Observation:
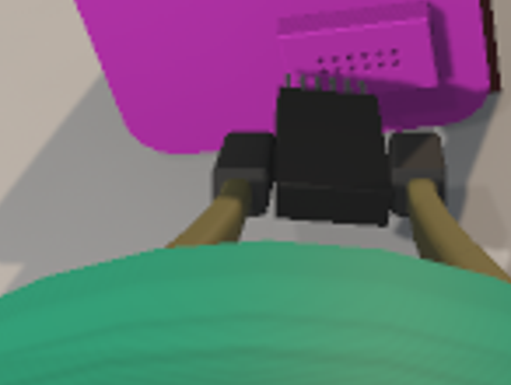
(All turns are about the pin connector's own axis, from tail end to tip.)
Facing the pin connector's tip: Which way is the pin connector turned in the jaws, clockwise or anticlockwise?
Anticlockwise
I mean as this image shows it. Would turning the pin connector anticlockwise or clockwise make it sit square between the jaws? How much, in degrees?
9° anticlockwise
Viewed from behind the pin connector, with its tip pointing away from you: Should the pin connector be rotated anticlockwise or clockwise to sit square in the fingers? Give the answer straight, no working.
Anticlockwise
